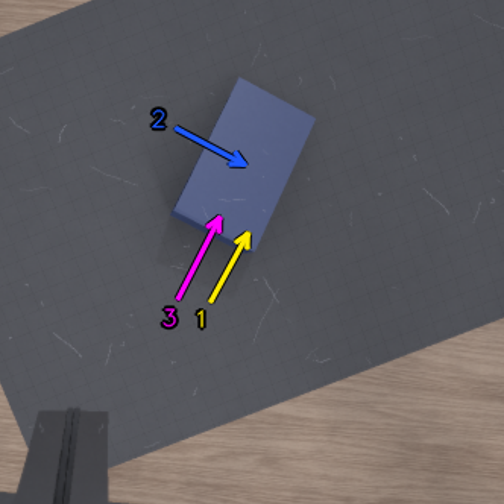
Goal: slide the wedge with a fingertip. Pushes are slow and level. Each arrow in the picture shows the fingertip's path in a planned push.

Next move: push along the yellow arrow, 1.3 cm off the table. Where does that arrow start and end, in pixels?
From (211, 301) to (247, 234)

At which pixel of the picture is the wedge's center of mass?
(235, 182)

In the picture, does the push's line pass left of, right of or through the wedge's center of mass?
Right of it

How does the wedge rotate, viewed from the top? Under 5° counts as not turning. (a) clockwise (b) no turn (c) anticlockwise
c
